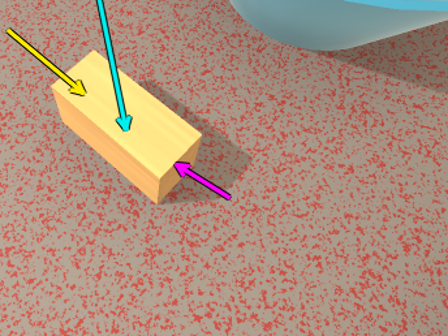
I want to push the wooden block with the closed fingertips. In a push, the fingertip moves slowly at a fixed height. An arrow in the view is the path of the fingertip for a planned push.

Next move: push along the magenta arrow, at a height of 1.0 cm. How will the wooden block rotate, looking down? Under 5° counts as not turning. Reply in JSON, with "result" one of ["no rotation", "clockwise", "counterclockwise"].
{"result": "no rotation"}
